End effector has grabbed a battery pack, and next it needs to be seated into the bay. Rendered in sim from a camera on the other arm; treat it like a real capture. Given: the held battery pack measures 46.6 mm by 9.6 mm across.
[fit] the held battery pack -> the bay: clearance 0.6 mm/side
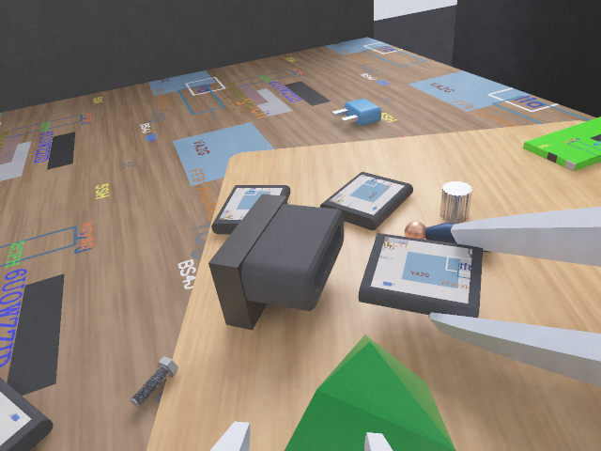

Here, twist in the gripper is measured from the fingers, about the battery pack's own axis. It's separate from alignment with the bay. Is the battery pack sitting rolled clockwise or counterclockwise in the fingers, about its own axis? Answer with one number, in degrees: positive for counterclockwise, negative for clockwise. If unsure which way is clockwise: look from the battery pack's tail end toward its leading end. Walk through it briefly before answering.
Across its leading end, its midline runs from x=358, y=298 to x=377, y=236
Square in the fingers, that would run from x=359, y=307 to x=377, y=226
So it's rolled about 23° clockwise
Answer: -23
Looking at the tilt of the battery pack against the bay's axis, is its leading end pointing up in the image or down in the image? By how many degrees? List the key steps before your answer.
Leading end at x=368, y=265
50 mm back along its center line: x=470, y=281
If it were straight, that would be at x=471, y=279
The difference has a component of 2.1 px down in the image
At about 2.07 px/mm, that's 2.1 / 2.07 = 1.0 mm
Its tail end leans asin(1.0 / 50) = 1° that way, so its leading end points up in the image
Answer: 1 degree up
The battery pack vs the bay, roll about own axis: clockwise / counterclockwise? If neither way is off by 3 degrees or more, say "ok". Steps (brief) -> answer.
Across its leading end, its midline runs from x=358, y=298 to x=377, y=236
Matched to the bay, that would run from x=358, y=295 to x=377, y=239
So it's rolled about 4° counterclockwise
Answer: counterclockwise
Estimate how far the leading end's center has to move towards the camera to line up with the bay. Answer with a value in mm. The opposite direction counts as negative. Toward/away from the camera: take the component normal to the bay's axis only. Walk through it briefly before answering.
Leading end at x=368, y=265, bay at x=328, y=256
Gap along the axis ≈ 21.5 mm
Pushed straight in, it lands at x=329, y=259
Its miss has a component of 0.8 px away from the camera
Scale that way ≈ 0.49 px/mm
Offset = 0.8 / 0.49 = 1.6 mm
Answer: 1.6
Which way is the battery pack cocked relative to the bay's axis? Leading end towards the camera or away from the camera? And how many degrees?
1 degree towards
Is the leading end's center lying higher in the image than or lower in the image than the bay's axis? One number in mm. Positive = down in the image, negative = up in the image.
1.8
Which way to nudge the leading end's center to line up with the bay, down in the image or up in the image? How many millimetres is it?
1.8 mm up
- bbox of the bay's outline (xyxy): [313, 222, 341, 294]
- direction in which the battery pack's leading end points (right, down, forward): [-0.94, -0.14, 0.31]
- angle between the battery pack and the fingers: 20 degrees
